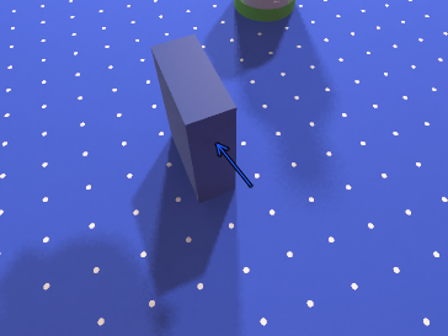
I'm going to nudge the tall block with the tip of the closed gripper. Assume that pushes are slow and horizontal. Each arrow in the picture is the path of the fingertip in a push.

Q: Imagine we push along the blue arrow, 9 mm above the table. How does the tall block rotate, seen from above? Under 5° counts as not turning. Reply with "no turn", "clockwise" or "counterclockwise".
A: no turn
